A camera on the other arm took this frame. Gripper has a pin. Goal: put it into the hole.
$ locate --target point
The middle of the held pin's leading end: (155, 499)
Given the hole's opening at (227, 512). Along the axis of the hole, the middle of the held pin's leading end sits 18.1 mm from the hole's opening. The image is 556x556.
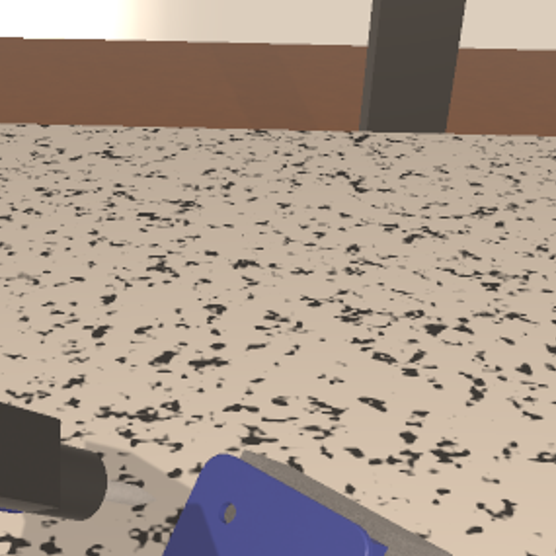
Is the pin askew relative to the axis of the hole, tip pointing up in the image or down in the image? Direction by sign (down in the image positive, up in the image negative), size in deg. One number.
-2

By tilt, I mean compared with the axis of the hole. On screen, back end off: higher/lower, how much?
Lower, 2°

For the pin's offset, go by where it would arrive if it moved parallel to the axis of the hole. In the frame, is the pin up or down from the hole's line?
It's down from the line in the frame.

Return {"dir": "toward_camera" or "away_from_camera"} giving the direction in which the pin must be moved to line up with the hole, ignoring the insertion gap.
{"dir": "toward_camera"}

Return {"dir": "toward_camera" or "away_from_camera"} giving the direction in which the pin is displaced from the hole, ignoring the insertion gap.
{"dir": "away_from_camera"}
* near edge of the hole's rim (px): (235, 515)
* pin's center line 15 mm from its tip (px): (97, 488)
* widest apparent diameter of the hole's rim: 22 px
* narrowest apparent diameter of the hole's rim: 17 px
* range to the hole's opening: 20.2 cm
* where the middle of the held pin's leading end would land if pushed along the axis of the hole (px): (213, 514)
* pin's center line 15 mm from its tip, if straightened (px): (100, 485)
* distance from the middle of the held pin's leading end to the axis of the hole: 3 mm
